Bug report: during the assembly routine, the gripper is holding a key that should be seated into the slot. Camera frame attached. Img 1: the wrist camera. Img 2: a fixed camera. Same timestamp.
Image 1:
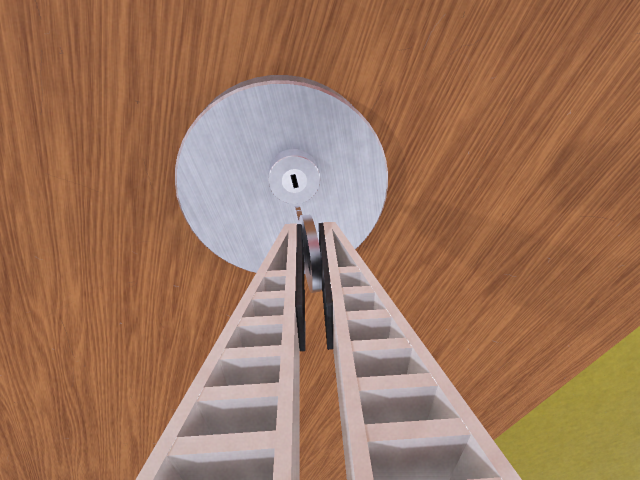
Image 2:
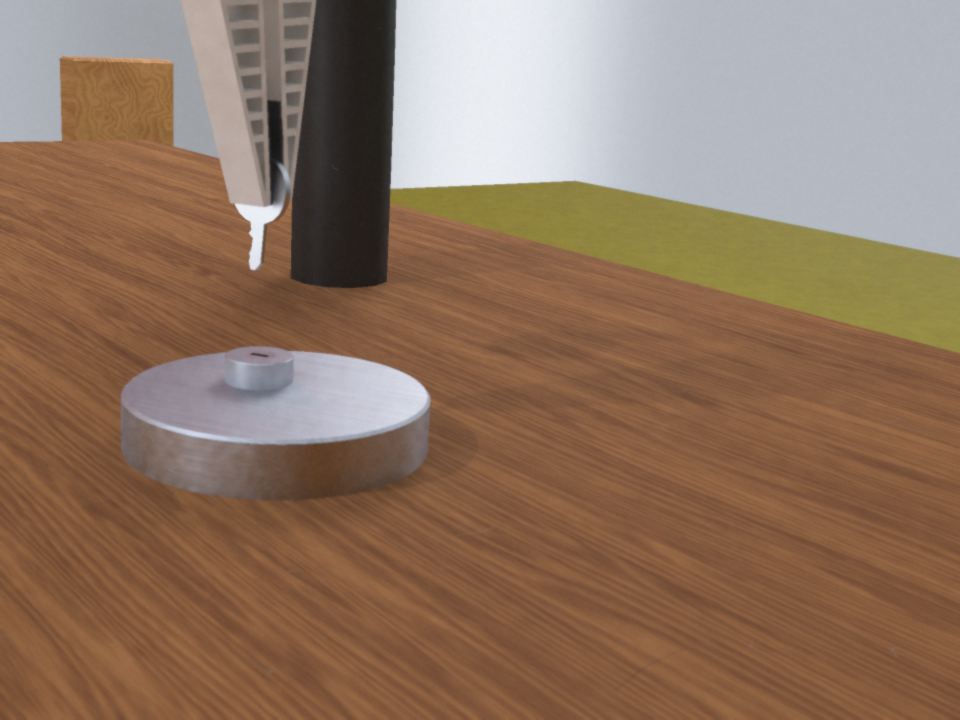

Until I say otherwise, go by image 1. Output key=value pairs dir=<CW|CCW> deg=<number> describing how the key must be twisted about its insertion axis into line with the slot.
dir=CCW deg=10
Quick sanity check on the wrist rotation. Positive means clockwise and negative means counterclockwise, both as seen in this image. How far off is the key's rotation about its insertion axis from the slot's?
10°
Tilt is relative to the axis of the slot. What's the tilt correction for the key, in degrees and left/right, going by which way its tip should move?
5° right
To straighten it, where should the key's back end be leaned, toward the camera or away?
It should be leaned toward the camera.
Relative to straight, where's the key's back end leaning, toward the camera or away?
It's leaning away from the camera.
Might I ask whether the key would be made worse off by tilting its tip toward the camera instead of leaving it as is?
Yes
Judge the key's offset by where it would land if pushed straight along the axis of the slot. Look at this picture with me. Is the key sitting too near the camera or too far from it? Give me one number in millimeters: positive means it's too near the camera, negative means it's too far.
+2.9 mm
